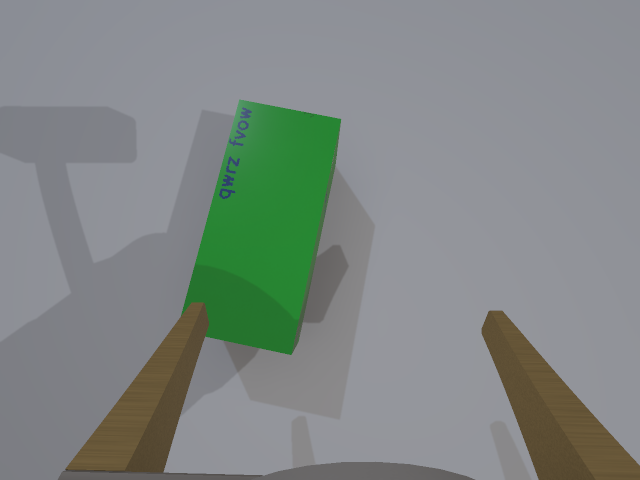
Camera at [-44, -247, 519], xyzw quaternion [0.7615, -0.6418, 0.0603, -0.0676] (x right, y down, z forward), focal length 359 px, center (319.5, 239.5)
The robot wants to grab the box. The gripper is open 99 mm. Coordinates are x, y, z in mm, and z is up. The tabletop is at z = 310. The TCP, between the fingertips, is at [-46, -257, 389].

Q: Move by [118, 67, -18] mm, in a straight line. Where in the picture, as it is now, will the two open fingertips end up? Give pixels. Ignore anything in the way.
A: [135, 34] and [347, 40]

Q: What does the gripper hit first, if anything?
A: Nothing
